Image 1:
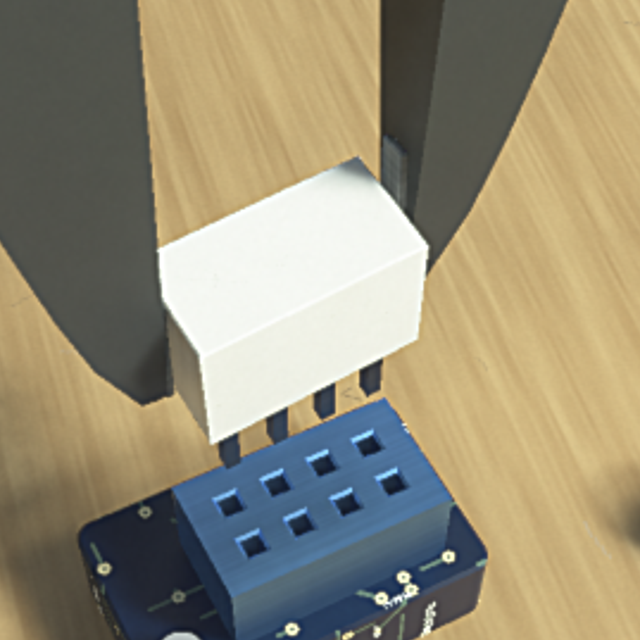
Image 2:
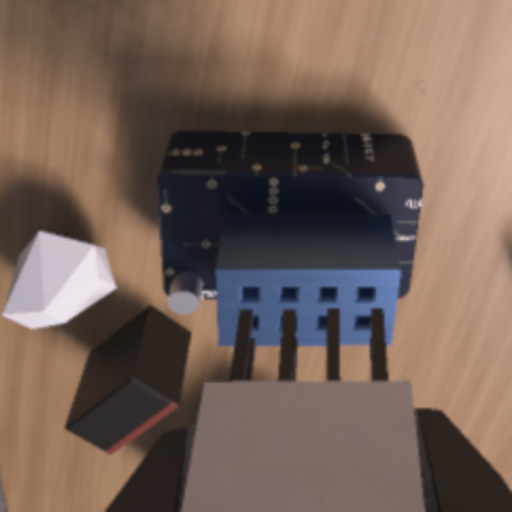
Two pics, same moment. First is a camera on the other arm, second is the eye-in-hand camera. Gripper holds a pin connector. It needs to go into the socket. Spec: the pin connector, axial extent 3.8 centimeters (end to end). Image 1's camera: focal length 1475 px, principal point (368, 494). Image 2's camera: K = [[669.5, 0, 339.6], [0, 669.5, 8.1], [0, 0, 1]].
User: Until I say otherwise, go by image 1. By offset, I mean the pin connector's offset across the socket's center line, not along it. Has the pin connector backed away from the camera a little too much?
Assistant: Yes
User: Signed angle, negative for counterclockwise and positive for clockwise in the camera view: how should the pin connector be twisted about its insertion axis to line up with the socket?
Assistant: 3.5°
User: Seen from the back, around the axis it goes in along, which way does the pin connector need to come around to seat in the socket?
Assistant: Clockwise
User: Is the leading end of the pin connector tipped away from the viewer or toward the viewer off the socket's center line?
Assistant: Away
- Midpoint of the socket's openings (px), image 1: (312, 493)
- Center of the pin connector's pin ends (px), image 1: (287, 403)
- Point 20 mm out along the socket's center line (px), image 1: (312, 419)
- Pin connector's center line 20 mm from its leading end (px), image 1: (284, 330)
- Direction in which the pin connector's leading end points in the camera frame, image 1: [-0.03, 0.44, 0.90]
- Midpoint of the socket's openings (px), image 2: (307, 309)
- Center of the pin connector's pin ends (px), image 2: (312, 327)
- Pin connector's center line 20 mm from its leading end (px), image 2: (308, 437)
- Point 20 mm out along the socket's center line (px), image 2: (308, 398)
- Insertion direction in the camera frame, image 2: [-0.05, -0.40, 0.92]
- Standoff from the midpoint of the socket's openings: 12.4 mm
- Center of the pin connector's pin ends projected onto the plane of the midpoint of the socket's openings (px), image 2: (311, 276)
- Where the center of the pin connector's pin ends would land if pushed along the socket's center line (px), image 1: (288, 448)
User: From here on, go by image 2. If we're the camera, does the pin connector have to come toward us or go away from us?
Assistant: away from us
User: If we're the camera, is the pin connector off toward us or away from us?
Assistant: toward us
